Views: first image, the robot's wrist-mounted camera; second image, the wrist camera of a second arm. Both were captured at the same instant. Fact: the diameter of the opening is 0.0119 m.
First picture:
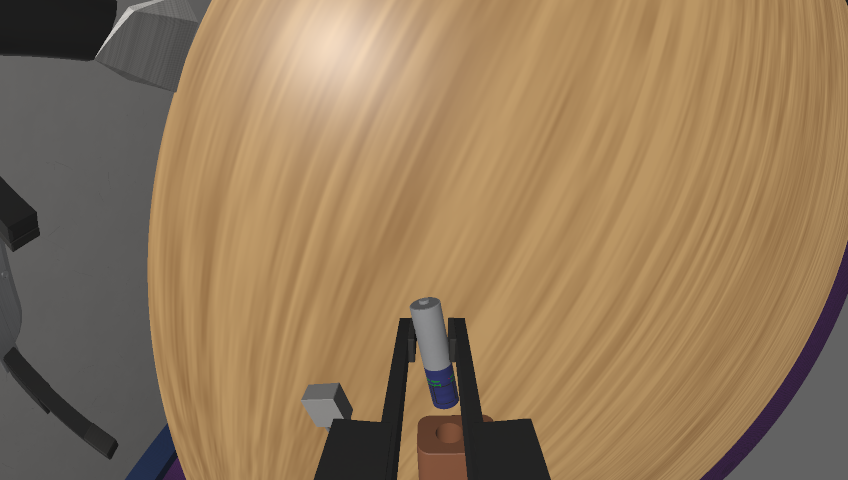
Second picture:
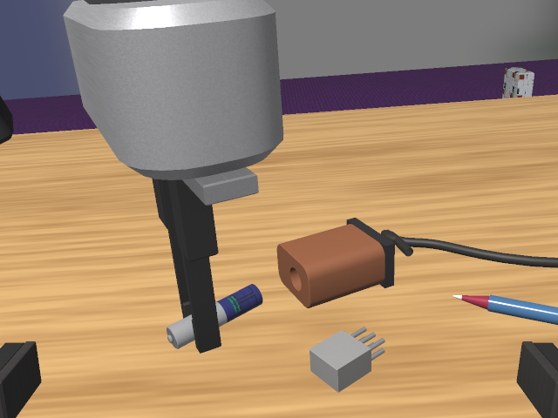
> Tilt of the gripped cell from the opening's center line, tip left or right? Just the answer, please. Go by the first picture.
Right
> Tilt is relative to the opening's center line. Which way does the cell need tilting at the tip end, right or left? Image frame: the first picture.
Left
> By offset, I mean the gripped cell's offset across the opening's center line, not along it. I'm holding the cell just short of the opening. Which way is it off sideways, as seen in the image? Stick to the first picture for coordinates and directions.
Left.
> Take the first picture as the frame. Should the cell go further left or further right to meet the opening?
right
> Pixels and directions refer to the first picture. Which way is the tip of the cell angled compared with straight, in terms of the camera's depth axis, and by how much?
Toward the camera, 3°
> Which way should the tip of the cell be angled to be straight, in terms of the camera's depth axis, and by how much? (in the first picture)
Away from the camera, 3°
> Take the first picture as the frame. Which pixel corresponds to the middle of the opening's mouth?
(449, 432)
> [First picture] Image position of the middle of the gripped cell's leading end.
(446, 401)
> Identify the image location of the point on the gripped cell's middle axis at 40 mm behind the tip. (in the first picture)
(426, 313)
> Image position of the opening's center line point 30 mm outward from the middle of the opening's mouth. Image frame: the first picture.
(451, 385)
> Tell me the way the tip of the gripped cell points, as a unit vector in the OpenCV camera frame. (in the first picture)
[0.18, 0.96, 0.21]
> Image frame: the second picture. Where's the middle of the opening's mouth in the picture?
(295, 279)
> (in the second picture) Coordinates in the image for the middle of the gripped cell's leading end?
(256, 293)
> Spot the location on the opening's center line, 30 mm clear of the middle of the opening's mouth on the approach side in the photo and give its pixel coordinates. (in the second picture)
(237, 297)
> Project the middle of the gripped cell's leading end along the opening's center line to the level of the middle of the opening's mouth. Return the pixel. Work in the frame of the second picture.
(297, 281)
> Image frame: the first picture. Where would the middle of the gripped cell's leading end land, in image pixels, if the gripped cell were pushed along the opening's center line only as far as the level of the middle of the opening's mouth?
(444, 433)
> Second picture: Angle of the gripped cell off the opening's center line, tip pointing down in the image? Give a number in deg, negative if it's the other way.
-9
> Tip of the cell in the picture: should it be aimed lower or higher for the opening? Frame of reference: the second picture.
lower
